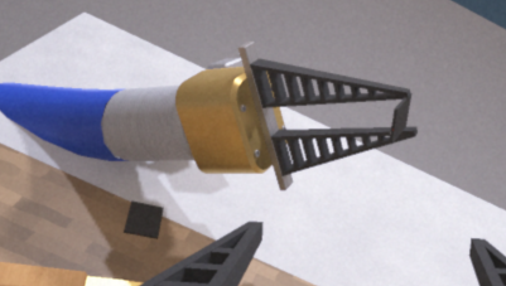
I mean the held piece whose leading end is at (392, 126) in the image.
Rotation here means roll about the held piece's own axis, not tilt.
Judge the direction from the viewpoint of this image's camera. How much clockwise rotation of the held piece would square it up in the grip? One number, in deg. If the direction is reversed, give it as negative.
-18
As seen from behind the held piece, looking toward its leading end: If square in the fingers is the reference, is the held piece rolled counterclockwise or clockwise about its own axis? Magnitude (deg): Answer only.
18° counterclockwise
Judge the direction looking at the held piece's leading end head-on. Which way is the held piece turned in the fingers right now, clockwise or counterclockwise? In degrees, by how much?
18° clockwise
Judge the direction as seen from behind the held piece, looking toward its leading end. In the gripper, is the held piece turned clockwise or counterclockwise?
counterclockwise
